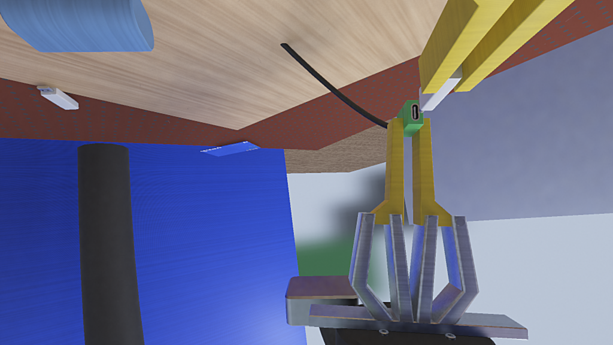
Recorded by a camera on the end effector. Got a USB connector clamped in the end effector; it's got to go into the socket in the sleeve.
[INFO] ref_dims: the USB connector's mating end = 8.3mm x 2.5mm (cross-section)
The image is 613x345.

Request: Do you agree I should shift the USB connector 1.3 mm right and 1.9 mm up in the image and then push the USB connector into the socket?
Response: Yes. It's already straight, so go ahead.
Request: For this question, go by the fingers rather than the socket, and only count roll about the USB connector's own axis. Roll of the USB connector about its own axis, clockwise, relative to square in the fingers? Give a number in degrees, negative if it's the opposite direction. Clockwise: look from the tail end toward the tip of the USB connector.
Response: 3
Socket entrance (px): (415, 112)
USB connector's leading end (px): (420, 105)
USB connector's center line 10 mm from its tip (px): (427, 96)
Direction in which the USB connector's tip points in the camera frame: [0.08, 0.17, 0.98]
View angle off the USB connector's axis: 29 degrees
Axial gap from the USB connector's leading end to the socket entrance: 13.5 mm
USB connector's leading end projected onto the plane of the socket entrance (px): (413, 115)
